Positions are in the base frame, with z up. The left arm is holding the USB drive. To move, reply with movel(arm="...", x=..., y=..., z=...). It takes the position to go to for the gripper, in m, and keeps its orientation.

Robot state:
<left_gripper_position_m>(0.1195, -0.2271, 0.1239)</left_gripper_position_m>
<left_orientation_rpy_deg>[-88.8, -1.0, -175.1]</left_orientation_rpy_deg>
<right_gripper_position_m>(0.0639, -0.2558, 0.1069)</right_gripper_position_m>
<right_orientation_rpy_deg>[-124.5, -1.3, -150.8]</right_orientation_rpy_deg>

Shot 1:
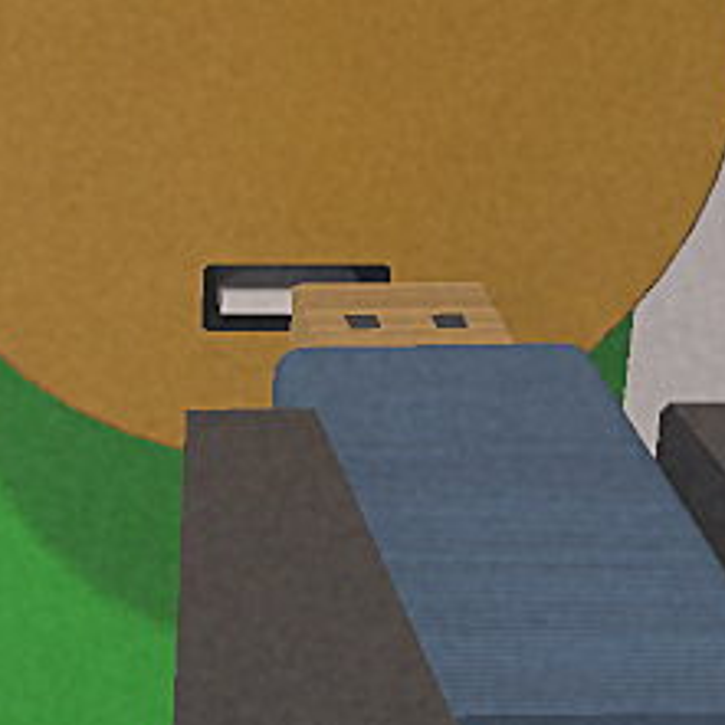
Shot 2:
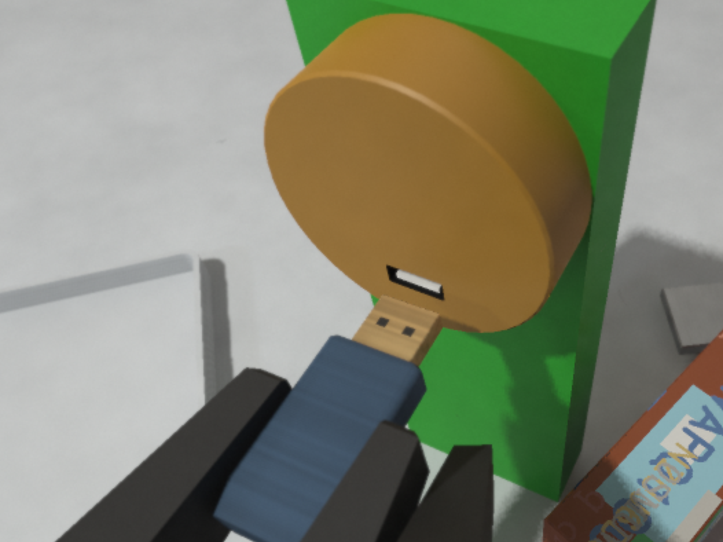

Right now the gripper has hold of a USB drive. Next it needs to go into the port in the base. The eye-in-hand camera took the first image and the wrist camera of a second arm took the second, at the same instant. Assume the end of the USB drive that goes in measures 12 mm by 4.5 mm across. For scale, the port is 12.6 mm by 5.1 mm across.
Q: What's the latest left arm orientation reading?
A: [-88.8, -1.0, -175.1]
